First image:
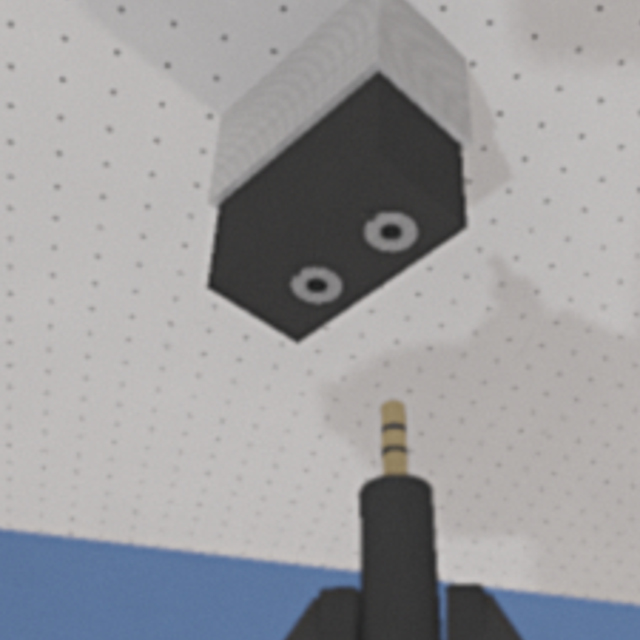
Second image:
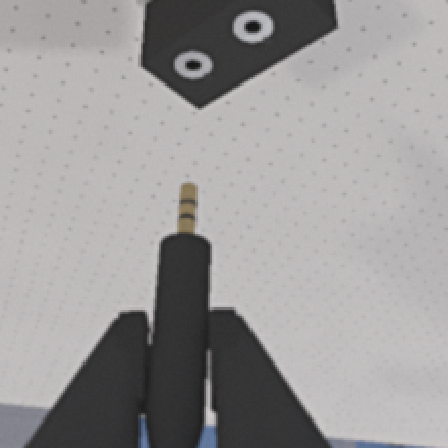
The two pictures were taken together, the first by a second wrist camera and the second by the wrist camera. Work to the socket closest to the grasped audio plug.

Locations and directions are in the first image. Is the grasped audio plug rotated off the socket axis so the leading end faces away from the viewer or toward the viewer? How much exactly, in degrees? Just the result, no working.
Toward, 2°
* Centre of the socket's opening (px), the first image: (391, 232)
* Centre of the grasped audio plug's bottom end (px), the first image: (392, 404)
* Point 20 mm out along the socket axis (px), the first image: (391, 327)
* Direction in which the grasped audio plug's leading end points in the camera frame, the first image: [-0.08, -0.82, 0.57]
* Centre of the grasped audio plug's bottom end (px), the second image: (189, 186)
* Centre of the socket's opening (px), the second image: (193, 65)
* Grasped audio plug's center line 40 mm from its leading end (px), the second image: (176, 383)
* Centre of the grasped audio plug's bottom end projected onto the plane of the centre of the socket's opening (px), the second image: (193, 62)
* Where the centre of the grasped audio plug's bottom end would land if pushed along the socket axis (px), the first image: (391, 236)
